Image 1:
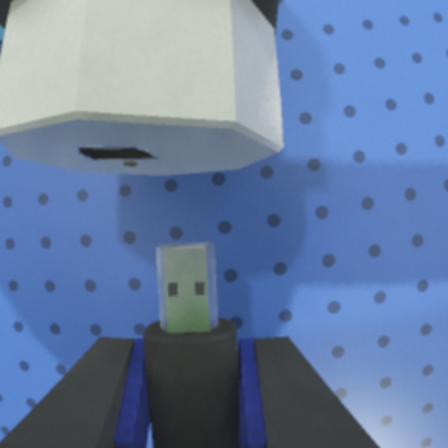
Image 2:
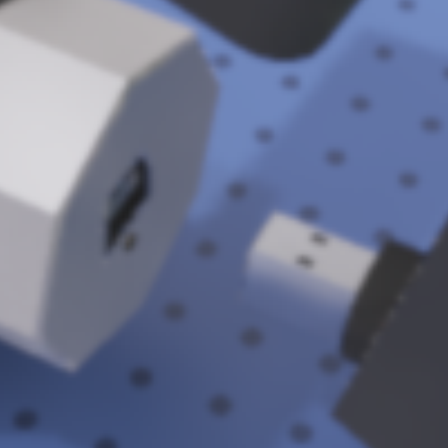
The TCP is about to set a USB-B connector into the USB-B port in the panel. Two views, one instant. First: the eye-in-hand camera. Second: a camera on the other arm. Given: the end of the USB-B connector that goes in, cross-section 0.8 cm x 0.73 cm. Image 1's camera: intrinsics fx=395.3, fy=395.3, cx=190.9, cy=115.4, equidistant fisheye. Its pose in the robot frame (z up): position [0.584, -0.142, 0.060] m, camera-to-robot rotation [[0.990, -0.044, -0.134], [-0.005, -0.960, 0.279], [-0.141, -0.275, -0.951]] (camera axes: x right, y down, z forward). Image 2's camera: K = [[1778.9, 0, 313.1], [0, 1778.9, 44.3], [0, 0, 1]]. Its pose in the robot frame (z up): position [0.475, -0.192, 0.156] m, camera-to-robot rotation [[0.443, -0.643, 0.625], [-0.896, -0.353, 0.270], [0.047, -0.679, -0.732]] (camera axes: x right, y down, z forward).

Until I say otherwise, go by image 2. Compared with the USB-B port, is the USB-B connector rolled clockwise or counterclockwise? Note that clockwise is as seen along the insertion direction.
Clockwise
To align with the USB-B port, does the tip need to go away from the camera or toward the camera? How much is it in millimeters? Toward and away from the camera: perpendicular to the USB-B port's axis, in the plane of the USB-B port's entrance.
Toward, 12.3 mm
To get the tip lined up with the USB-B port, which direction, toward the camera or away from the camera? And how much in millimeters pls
Toward, 12.3 mm
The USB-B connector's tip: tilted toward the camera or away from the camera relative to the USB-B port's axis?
Toward
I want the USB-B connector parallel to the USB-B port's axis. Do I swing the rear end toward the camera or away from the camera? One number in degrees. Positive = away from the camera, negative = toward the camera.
-3
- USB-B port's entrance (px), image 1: (114, 153)
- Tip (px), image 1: (185, 244)
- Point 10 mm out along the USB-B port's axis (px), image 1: (112, 235)
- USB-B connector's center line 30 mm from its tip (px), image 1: (195, 432)
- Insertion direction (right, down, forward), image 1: [-0.01, -0.96, 0.28]
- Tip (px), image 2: (258, 252)
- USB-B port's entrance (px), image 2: (126, 200)
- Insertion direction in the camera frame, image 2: [-0.90, -0.35, 0.27]
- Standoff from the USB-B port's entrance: 11.3 mm
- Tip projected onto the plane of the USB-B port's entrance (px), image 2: (163, 211)
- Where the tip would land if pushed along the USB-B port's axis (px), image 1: (185, 165)
